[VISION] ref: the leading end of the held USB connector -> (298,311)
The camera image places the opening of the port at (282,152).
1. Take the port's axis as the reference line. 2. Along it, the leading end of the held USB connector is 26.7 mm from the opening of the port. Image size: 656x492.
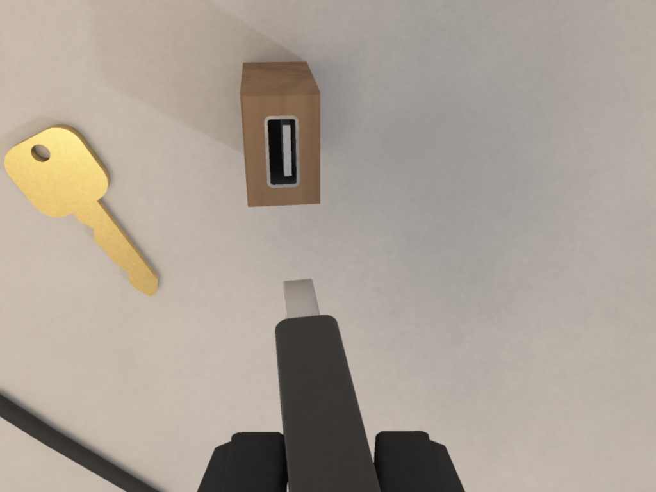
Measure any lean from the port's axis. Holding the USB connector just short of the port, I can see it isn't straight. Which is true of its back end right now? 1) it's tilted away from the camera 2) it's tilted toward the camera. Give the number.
1

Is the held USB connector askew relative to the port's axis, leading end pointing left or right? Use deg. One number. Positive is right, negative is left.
-1.5

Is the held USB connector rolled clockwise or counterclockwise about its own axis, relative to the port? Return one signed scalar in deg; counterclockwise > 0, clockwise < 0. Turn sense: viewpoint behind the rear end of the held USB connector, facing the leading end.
1.2

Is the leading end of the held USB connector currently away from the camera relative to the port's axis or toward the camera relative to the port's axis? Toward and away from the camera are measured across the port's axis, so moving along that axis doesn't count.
Away
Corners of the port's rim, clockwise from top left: (267,119), (295,118), (296,184), (270,185)
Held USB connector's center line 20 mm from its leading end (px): (314,408)
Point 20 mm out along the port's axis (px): (288,196)
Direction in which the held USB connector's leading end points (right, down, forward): [-0.14, -0.50, 0.86]
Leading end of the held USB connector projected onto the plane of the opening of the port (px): (289,232)
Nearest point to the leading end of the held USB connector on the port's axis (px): (290,215)
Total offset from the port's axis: 16.3 mm
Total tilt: 2.3°
